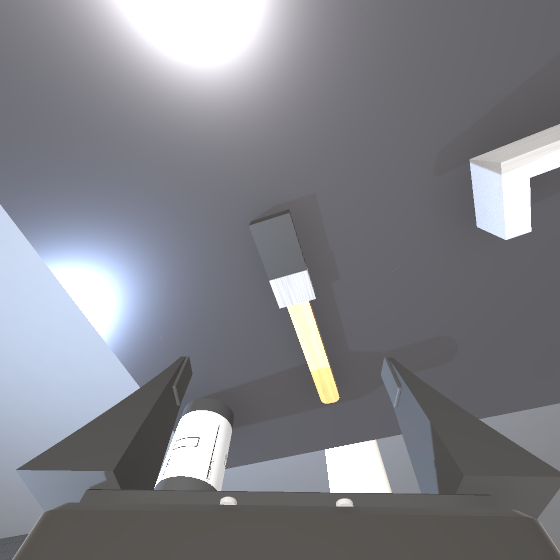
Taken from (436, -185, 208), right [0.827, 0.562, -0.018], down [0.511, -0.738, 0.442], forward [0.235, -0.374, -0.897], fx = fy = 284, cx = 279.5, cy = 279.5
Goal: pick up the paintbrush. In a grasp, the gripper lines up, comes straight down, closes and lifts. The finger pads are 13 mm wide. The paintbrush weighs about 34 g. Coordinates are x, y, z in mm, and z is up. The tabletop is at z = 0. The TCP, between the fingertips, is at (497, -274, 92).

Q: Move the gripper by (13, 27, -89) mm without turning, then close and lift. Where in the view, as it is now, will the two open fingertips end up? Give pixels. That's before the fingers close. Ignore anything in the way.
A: (254, 271) and (383, 270)

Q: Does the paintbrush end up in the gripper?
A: Yes.
